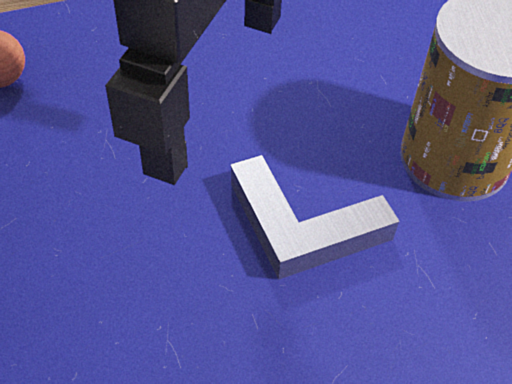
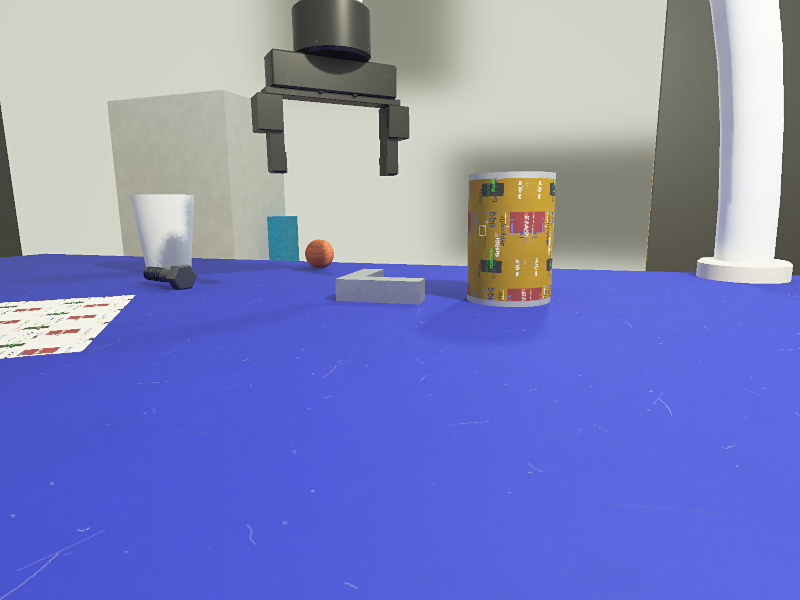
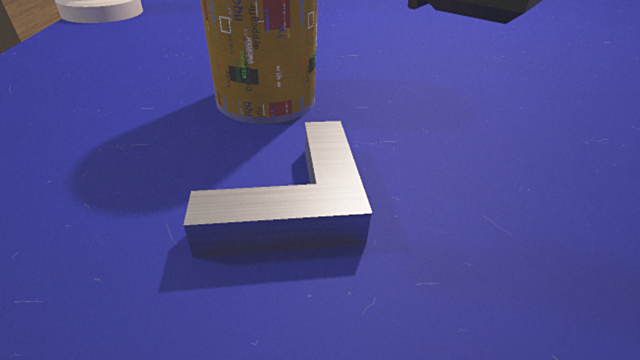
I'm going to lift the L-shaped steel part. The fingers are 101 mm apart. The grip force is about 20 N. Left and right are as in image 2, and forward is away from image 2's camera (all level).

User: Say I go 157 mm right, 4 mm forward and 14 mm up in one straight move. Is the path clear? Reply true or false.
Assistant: true
